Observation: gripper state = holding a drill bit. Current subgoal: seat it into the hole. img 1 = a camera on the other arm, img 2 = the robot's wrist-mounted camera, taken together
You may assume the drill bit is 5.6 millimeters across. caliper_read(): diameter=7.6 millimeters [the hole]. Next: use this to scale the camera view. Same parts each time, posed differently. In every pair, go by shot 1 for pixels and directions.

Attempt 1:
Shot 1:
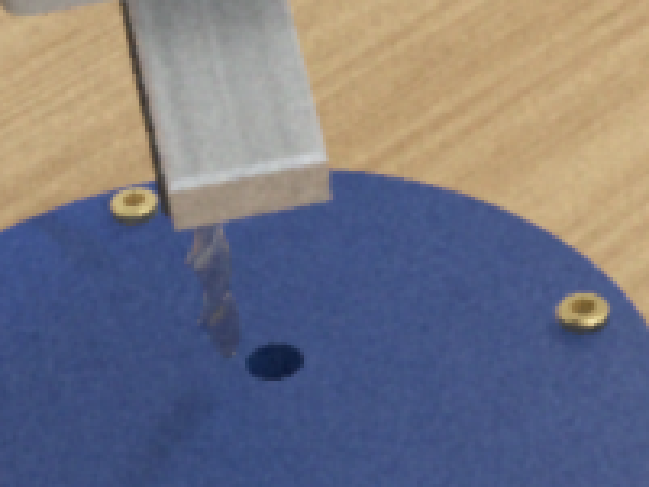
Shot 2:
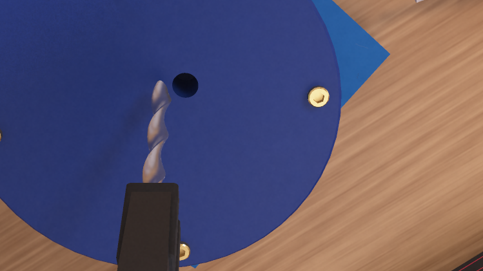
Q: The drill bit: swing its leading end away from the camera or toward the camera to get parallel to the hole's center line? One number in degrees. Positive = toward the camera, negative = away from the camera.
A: 22
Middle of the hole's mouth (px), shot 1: (274, 361)

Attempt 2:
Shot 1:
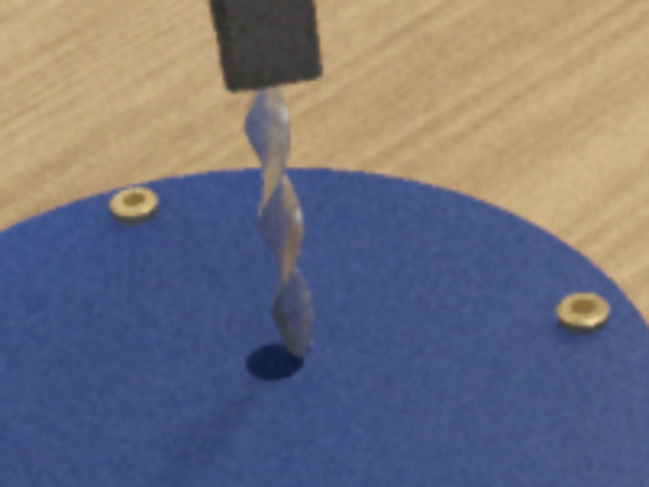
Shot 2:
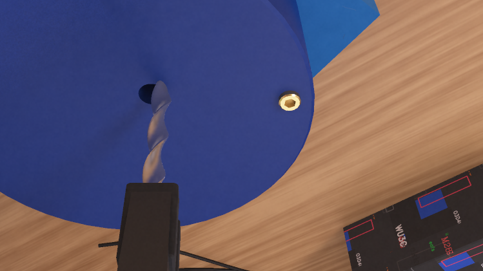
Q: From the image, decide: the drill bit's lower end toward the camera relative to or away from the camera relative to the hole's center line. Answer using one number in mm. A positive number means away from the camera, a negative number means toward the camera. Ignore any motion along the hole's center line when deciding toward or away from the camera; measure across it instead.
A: 3
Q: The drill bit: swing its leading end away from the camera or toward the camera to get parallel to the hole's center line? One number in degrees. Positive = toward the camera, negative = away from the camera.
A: 0
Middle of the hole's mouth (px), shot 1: (274, 361)
